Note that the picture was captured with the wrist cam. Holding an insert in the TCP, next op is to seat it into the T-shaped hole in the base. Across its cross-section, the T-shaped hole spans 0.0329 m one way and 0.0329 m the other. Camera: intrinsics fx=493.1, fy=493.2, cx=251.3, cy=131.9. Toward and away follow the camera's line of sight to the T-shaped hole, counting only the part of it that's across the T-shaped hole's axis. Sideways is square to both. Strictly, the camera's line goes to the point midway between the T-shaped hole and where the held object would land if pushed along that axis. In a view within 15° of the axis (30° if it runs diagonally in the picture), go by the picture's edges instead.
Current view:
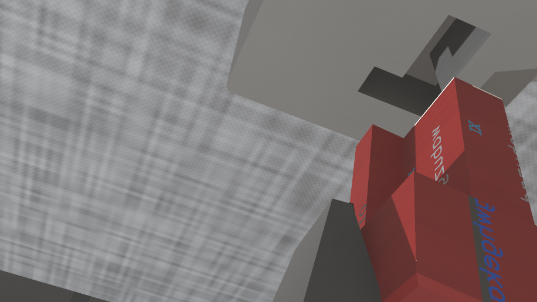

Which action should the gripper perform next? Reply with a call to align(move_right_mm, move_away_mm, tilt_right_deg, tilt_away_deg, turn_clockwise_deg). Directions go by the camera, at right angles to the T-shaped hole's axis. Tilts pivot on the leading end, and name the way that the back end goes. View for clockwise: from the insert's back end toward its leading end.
align(3.6, -3.2, 6, 4, 1)
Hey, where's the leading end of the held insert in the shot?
(439, 131)
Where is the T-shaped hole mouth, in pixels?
(434, 70)
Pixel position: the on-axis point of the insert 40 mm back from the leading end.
(450, 253)
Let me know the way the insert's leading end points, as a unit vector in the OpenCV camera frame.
[0.23, -0.62, 0.75]
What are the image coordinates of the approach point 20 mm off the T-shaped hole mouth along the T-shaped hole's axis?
(448, 111)
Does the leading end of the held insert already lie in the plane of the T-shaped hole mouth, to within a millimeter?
No
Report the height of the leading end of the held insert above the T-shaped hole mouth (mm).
23 mm
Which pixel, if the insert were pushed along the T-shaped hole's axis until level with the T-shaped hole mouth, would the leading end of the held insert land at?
(425, 82)
